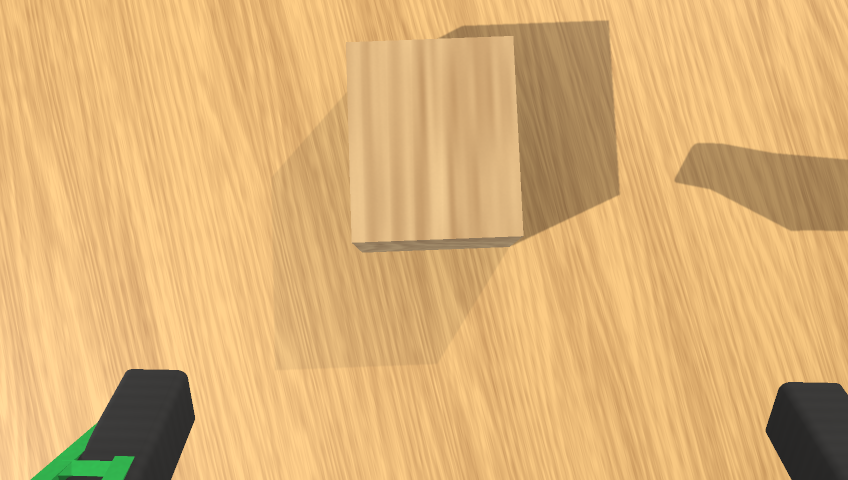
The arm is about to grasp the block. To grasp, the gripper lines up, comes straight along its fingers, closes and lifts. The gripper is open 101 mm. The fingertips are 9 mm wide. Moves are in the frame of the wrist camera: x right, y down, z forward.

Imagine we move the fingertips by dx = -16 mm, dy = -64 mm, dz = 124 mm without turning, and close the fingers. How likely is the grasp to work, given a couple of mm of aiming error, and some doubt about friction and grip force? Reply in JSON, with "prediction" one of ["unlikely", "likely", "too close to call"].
{"prediction": "likely"}

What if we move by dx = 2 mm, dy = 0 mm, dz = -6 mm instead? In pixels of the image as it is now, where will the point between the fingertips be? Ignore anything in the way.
(493, 408)

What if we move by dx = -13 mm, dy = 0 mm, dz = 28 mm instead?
(408, 373)

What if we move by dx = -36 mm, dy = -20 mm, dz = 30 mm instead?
(300, 278)
